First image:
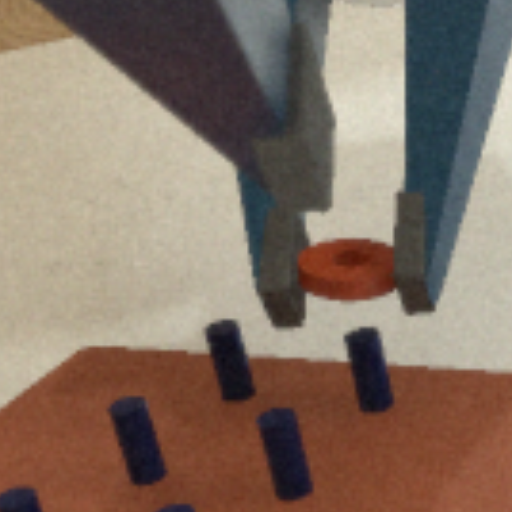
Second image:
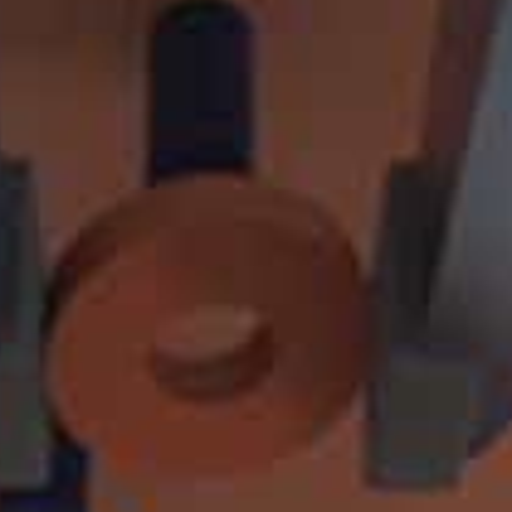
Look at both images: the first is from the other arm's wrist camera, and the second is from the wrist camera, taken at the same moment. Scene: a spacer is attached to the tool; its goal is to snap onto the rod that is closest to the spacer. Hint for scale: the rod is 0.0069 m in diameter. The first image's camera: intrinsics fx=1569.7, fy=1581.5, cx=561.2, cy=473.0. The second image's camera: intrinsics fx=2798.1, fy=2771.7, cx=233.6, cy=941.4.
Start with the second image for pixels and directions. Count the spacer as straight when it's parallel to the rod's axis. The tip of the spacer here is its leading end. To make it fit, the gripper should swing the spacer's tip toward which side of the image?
Right
